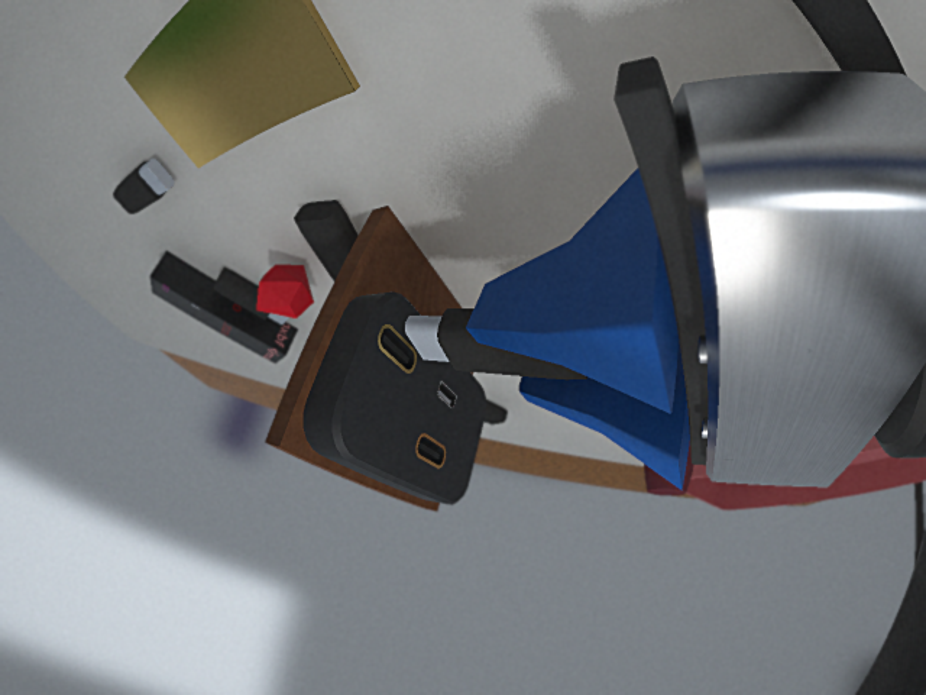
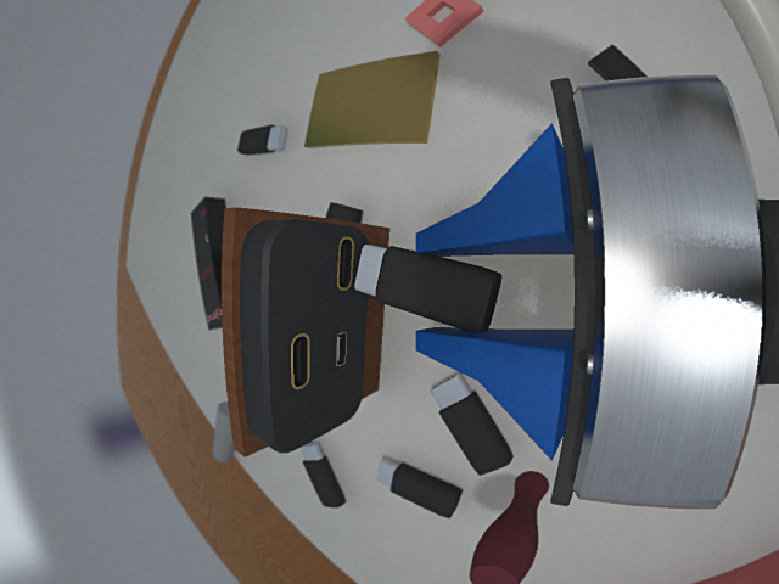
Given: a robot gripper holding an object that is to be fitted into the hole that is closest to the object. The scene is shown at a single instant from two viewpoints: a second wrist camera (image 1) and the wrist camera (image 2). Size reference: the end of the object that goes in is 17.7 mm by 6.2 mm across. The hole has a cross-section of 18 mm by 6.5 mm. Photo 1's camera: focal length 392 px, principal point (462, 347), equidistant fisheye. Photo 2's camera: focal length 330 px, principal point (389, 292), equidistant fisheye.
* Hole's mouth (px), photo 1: (398, 349)
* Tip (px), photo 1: (417, 338)
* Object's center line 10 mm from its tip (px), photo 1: (447, 340)
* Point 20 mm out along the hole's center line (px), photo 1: (456, 349)
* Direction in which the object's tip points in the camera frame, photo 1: [-0.92, -0.06, 0.38]
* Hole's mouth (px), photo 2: (345, 263)
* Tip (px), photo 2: (362, 267)
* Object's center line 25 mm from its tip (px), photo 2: (421, 283)
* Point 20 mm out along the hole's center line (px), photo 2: (391, 268)
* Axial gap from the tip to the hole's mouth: 4.8 mm
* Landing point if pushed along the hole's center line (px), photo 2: (353, 266)
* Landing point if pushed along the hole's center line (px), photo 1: (404, 338)
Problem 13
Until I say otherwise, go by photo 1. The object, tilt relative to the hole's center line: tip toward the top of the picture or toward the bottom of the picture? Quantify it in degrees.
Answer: 4 degrees up
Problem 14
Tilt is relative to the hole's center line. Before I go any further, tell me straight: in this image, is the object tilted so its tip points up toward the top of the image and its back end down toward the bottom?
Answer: Yes
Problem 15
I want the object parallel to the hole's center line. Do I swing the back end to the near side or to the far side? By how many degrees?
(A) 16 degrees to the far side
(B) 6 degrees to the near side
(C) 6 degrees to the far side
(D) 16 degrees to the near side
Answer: B
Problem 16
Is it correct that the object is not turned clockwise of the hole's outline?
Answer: No
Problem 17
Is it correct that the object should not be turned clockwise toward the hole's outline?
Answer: Yes
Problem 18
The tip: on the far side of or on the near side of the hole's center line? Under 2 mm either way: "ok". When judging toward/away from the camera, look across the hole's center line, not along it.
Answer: Far side
